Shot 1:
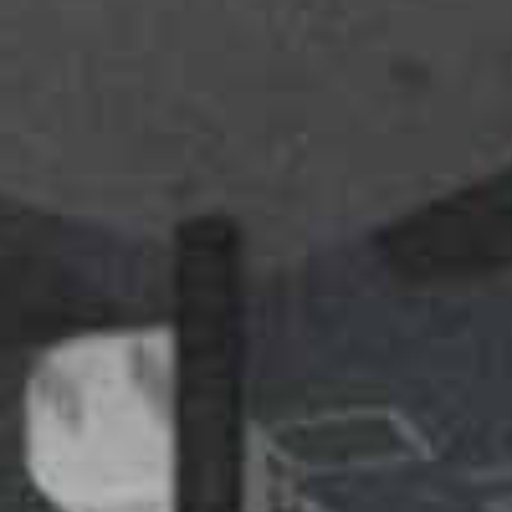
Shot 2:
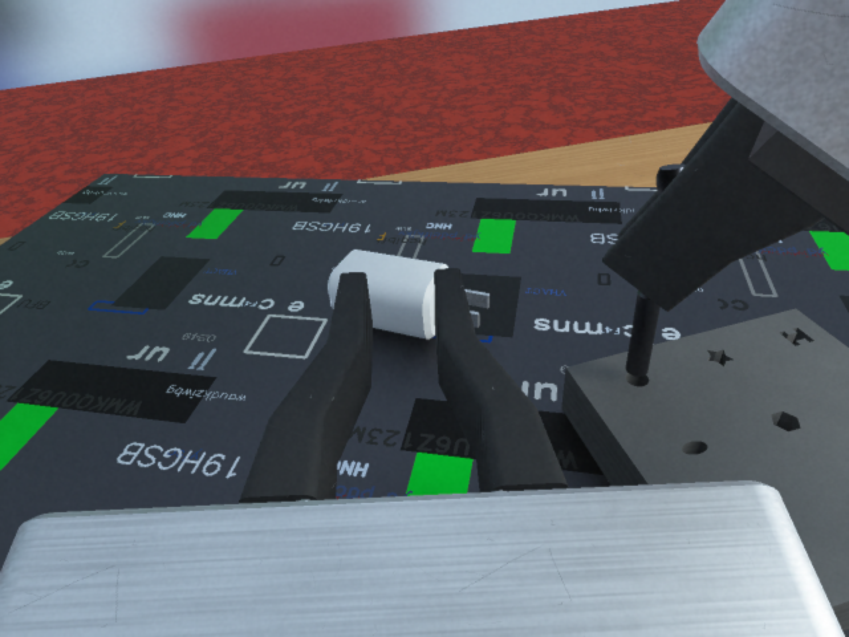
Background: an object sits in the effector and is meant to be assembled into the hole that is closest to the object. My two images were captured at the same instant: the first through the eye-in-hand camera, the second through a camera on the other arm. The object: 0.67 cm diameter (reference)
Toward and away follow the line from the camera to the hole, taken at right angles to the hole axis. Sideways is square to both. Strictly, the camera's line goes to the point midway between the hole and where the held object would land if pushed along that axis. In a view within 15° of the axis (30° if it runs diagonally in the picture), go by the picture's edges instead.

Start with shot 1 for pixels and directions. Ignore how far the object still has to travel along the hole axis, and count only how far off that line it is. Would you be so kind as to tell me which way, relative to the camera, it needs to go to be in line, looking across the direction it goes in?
Toward the camera
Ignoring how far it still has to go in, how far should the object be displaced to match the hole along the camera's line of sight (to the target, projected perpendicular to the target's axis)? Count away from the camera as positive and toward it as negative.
-1 mm
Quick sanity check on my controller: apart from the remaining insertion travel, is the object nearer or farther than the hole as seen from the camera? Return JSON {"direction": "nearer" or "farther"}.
{"direction": "farther"}
